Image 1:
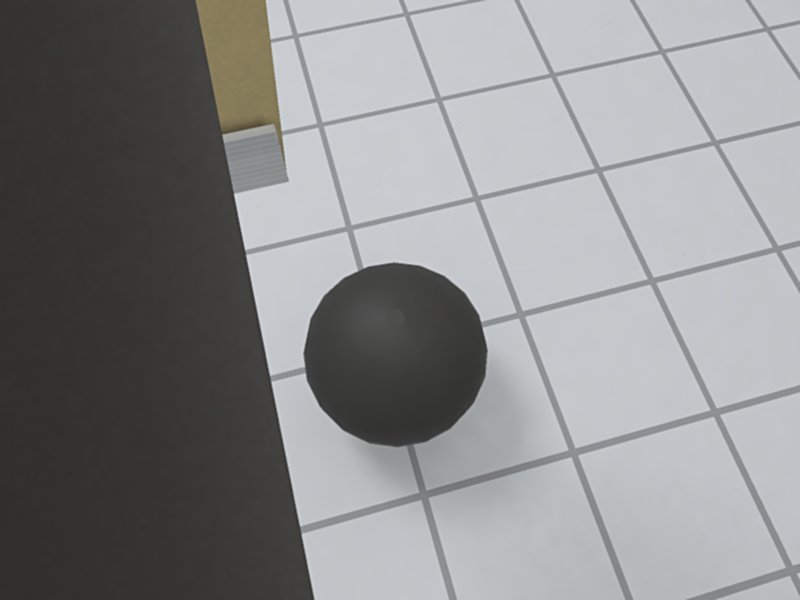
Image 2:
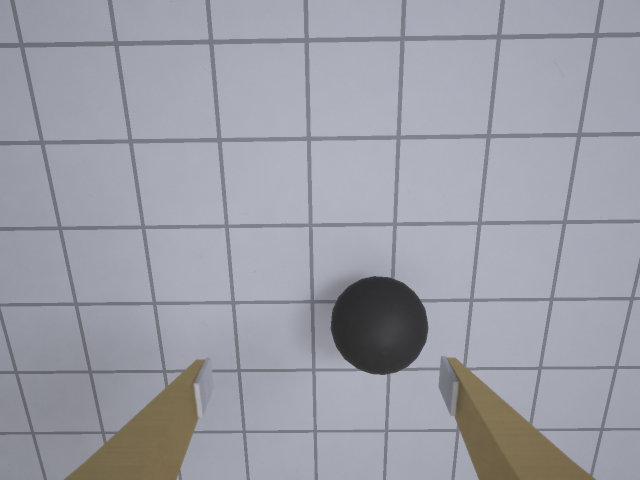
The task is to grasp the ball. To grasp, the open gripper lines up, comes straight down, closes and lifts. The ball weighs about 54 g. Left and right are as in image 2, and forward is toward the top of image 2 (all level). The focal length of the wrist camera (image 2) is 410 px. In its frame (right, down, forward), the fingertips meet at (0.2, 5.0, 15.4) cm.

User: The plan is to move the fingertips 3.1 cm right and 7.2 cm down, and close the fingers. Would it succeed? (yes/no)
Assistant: no
